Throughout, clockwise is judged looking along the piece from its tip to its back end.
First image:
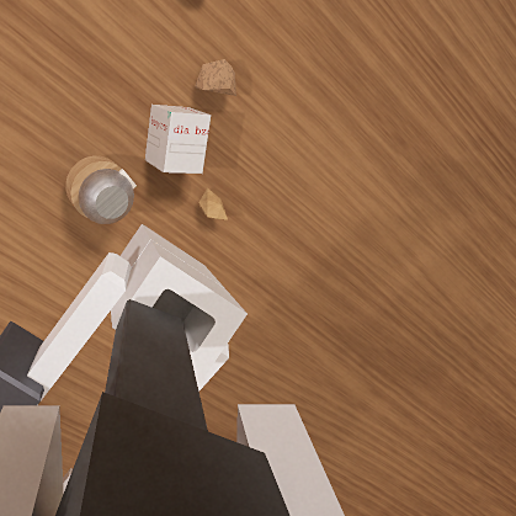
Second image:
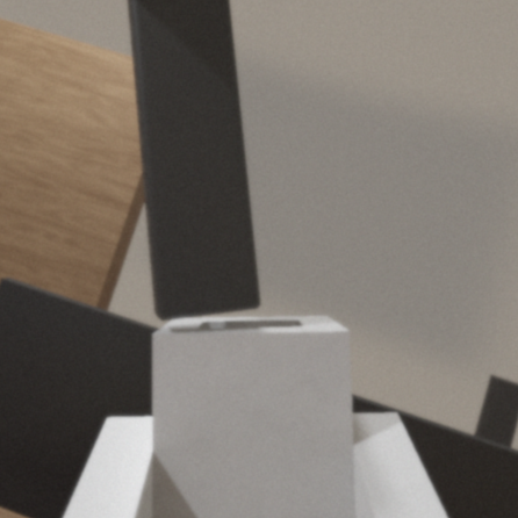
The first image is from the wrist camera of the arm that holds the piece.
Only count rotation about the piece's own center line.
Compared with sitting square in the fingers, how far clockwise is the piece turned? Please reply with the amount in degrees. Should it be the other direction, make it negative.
-21.4
